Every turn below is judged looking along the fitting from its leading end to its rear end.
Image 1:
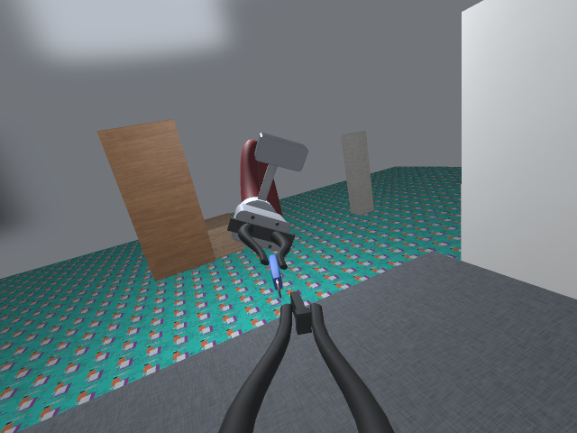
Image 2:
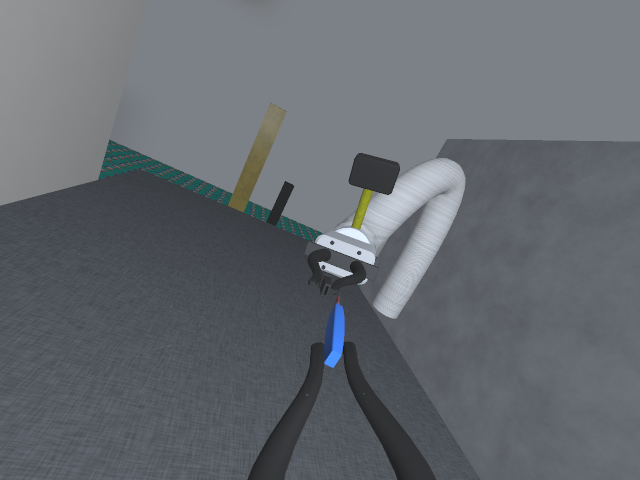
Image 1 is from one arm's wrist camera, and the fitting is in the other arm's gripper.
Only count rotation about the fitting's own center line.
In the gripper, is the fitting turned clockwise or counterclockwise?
counterclockwise
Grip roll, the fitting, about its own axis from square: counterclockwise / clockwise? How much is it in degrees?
30° counterclockwise
